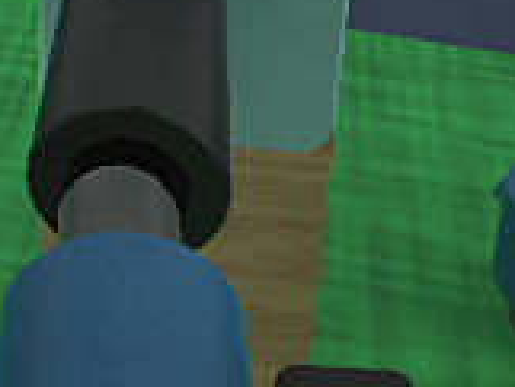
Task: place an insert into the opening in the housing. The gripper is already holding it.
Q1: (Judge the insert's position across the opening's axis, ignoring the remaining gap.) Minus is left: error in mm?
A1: -0.7 mm
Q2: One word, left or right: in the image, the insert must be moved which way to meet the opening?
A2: right
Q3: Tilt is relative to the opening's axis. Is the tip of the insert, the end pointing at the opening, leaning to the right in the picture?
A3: No
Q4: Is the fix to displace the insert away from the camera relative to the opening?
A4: Yes
